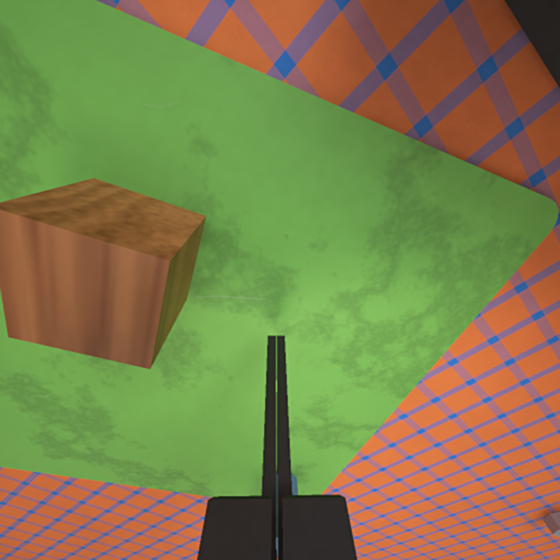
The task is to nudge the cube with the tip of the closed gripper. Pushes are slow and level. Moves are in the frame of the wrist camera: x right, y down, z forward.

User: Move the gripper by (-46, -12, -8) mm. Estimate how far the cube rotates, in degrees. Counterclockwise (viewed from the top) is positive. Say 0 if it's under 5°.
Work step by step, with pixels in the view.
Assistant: The push goes from (276, 342) to (157, 316).
In the view, it goes mostly left.
The center of mass is at (120, 268). Projected to the push's height, it's at (128, 261).
The push's line passes below the center of mass.
Pushing left, below the center of mass, turns it clockwise.
Answer: -17

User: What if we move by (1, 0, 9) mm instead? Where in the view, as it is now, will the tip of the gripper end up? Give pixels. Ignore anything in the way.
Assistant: (279, 337)

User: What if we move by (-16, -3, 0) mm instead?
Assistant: (238, 335)
